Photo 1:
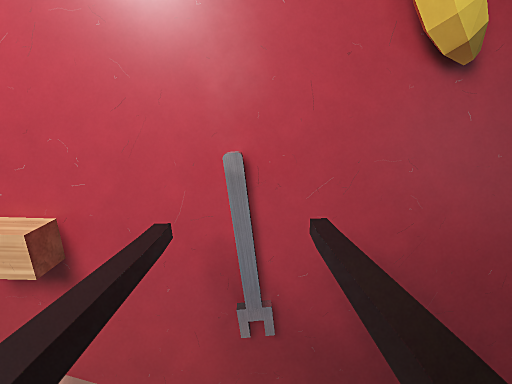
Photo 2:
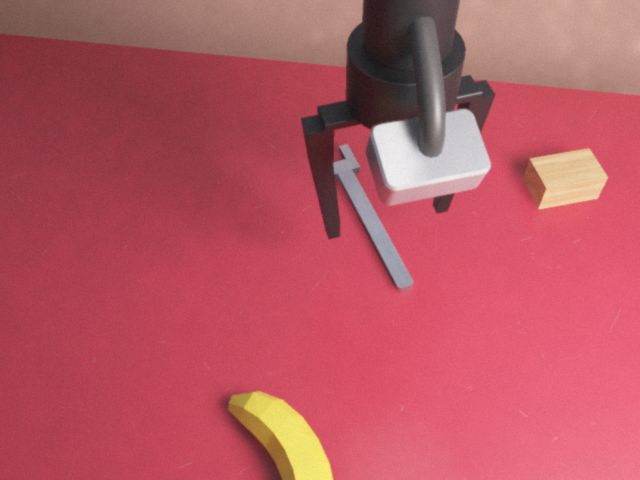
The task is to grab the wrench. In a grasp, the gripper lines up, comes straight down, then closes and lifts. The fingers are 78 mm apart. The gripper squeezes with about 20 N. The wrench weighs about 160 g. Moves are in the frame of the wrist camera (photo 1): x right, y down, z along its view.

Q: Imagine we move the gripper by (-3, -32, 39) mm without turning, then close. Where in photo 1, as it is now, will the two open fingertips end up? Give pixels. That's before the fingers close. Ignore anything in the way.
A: (185, 178) and (293, 175)

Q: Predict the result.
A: It's held firmly, and lifts cleanly.
